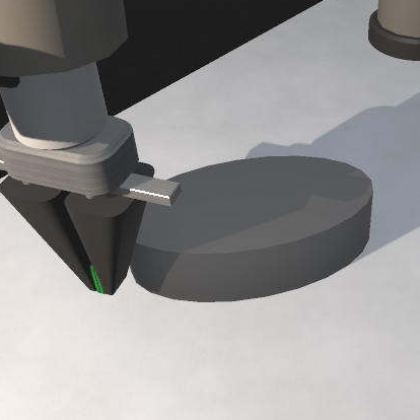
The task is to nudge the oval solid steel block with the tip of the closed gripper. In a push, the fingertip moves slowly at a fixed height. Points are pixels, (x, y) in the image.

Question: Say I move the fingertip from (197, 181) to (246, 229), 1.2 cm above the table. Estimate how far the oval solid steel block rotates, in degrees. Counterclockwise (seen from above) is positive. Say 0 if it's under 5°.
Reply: 0
